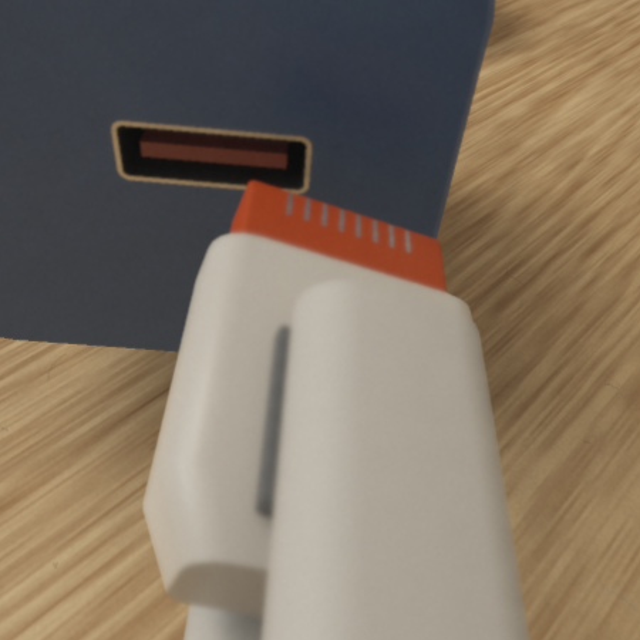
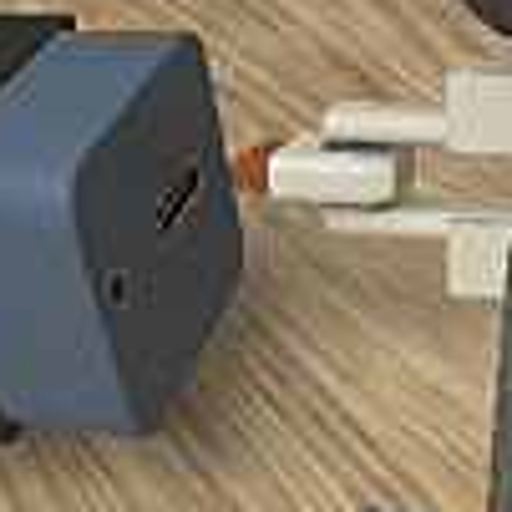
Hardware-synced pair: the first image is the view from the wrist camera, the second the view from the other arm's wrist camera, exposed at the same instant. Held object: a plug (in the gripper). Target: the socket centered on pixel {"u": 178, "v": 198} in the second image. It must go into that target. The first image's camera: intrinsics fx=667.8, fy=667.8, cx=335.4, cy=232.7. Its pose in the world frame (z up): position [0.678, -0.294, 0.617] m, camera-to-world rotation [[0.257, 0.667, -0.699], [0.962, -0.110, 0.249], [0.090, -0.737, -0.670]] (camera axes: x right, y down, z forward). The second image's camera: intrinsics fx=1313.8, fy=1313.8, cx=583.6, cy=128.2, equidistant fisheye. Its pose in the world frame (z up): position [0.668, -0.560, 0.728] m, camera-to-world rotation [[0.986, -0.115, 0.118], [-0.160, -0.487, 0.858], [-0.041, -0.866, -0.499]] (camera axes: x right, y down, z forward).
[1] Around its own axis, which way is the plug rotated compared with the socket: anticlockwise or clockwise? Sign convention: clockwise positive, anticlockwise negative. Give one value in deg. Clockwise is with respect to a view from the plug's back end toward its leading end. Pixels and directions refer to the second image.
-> 17.1

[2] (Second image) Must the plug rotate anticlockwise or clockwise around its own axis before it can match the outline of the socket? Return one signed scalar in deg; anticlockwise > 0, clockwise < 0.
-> 17.1

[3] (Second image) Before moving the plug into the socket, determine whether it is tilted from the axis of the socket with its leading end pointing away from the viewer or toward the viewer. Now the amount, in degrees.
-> Toward, 0.6°

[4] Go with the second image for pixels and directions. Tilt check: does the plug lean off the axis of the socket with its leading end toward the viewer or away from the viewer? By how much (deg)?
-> Toward, 0.6°

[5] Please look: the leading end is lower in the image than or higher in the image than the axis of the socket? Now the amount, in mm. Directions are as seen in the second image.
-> Higher, 9 mm

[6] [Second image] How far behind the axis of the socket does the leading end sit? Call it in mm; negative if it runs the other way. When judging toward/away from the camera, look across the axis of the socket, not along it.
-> 14

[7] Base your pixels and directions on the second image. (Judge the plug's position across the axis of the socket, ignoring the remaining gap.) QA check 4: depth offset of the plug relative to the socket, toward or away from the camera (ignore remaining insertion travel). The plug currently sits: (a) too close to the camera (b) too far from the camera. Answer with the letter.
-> b
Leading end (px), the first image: (337, 232)
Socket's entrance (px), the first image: (213, 158)
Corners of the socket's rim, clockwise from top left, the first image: (115, 124), (307, 141), (303, 190), (123, 175)
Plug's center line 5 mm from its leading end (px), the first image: (336, 262)
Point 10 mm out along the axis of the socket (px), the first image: (199, 207)
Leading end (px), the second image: (249, 162)
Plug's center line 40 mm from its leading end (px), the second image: (402, 171)
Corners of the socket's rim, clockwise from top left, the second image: (193, 157), (199, 185), (162, 240), (155, 211)
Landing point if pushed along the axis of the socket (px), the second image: (202, 161)
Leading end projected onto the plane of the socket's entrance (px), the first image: (339, 167)
